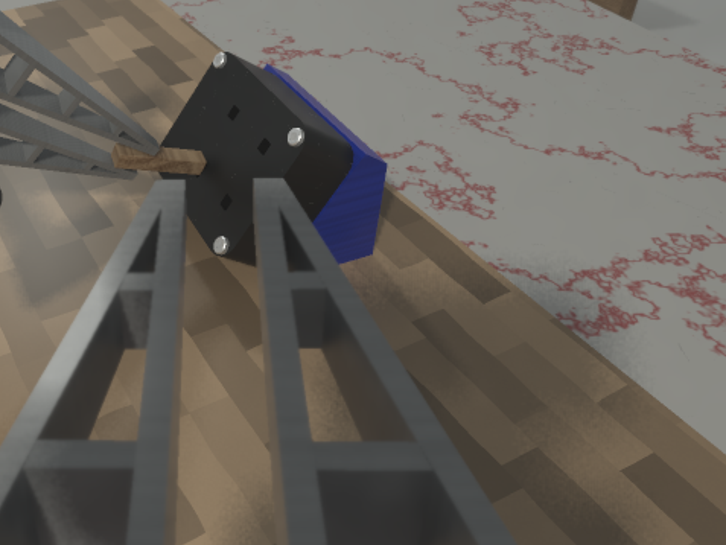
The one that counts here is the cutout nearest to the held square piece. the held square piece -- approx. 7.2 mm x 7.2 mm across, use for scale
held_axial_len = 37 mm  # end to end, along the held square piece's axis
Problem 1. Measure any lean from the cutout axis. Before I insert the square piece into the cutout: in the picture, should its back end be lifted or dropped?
Lifted

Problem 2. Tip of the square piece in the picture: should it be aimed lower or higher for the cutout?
lower

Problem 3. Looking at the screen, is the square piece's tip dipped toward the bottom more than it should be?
No

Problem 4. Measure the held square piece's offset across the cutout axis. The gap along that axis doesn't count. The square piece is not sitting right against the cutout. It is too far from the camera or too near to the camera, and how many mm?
Too near to the camera, by 4.0 mm.

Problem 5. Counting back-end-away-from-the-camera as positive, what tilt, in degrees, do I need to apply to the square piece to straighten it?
-6.3 degrees

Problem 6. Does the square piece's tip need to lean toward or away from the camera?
It needs to lean away from the camera.

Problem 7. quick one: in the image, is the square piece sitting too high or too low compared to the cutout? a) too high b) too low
a

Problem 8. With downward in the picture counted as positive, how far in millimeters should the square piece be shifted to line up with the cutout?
+1.4 mm
